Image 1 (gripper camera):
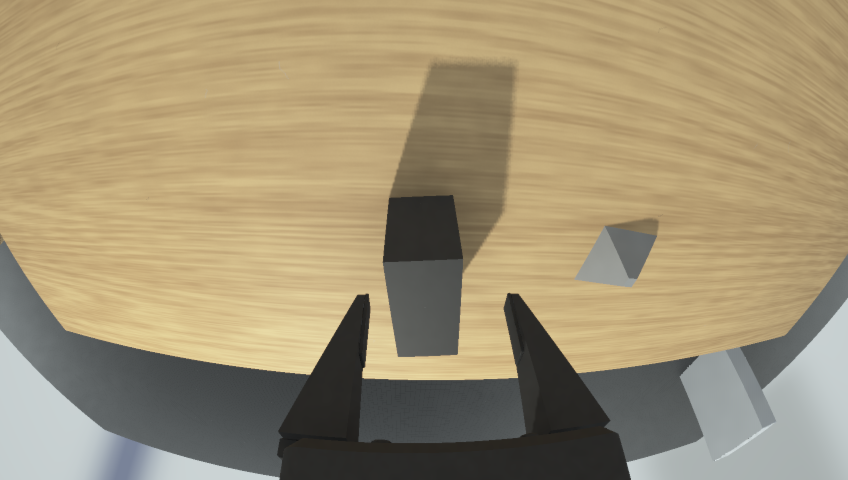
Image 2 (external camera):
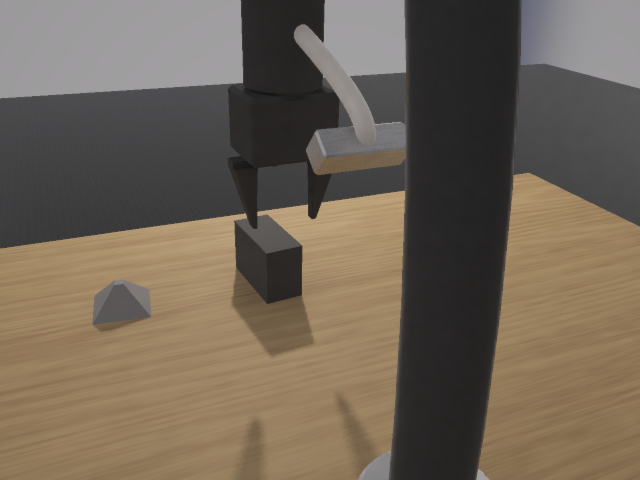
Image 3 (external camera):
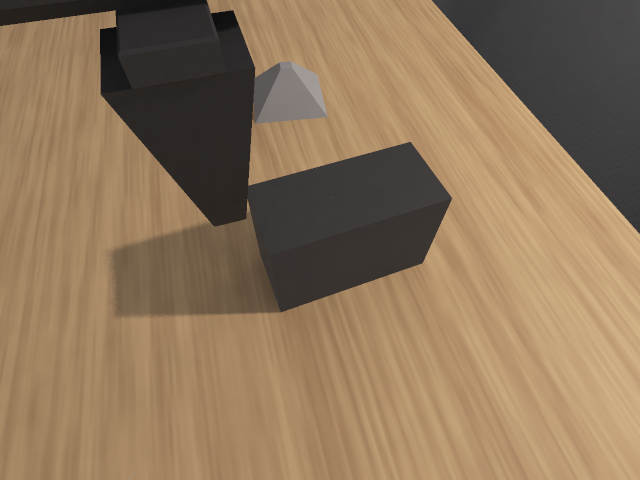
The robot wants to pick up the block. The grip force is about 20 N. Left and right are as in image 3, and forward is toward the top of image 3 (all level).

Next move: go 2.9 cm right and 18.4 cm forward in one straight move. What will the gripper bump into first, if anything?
Nothing
